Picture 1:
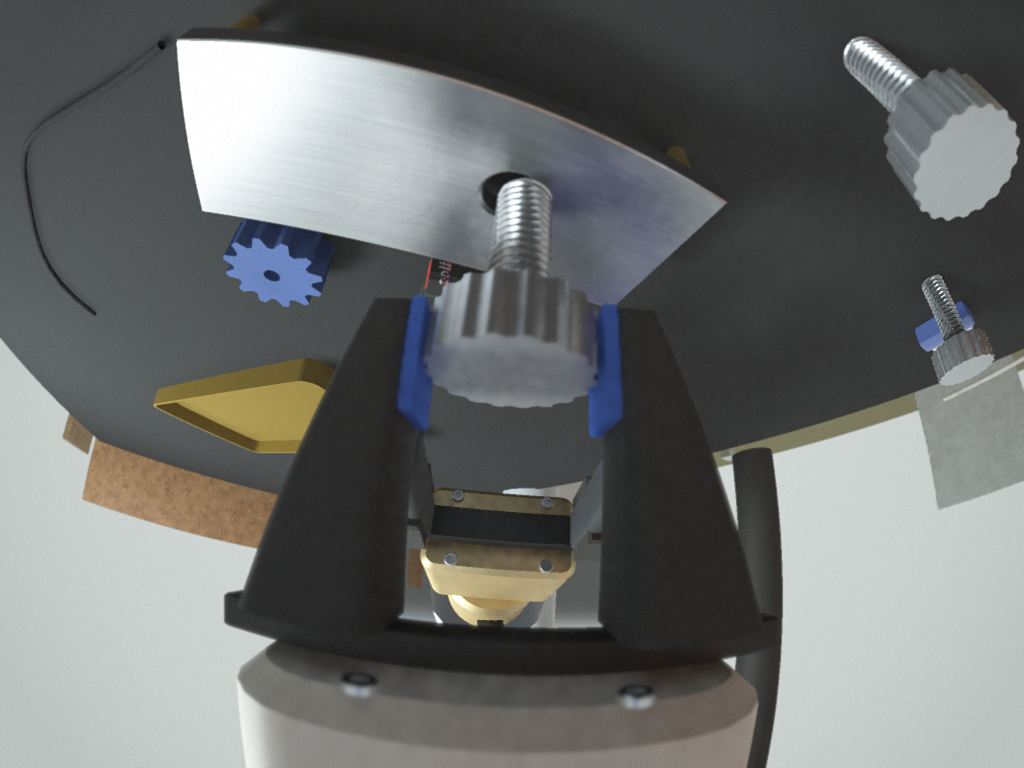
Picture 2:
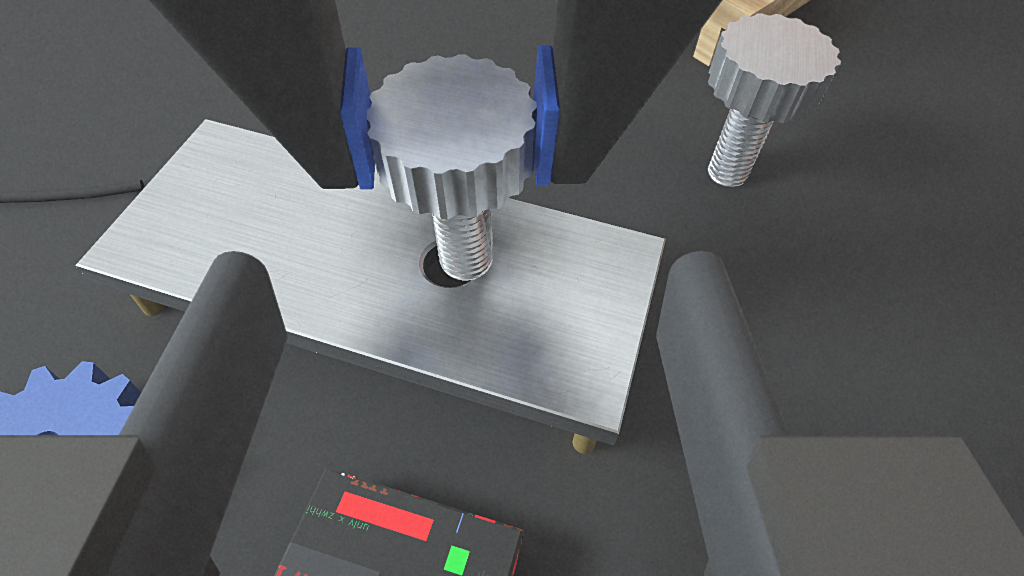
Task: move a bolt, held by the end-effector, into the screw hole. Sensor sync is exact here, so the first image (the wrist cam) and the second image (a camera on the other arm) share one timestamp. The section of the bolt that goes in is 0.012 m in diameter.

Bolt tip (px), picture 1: [525, 197]
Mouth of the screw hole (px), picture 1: [509, 196]
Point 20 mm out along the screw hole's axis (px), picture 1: [505, 263]
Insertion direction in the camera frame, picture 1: [0.04, -0.91, 0.42]
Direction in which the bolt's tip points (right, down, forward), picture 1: [0.08, -0.92, 0.39]
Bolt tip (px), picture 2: [466, 259]
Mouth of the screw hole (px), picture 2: [451, 261]
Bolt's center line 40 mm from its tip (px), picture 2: [452, 123]
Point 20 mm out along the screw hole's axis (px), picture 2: [446, 200]
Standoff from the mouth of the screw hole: 0.4 mm
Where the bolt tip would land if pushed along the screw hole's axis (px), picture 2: [466, 260]
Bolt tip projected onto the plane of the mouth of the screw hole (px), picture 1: [525, 196]

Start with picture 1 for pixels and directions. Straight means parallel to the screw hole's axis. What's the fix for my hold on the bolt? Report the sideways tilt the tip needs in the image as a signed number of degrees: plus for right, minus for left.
-2.1°

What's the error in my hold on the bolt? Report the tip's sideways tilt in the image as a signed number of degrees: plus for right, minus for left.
2.1°

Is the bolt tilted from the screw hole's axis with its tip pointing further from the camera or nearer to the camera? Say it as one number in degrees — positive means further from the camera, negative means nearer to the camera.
-1.7

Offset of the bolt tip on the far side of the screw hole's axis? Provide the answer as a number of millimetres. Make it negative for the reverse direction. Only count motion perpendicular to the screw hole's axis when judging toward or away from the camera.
-0.2
